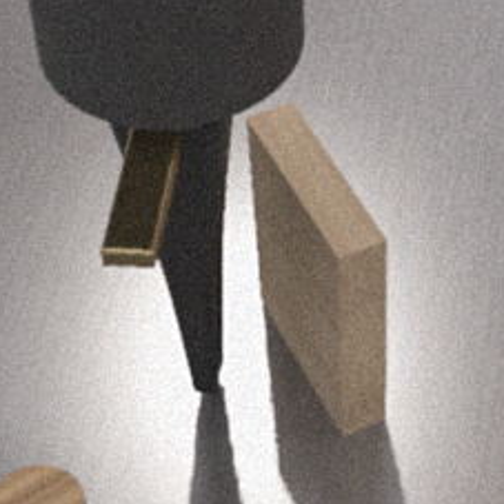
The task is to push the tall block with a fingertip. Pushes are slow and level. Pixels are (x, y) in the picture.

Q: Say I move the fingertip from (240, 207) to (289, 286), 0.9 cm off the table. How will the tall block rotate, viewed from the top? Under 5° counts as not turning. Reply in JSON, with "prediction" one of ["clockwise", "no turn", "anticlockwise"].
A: {"prediction": "no turn"}
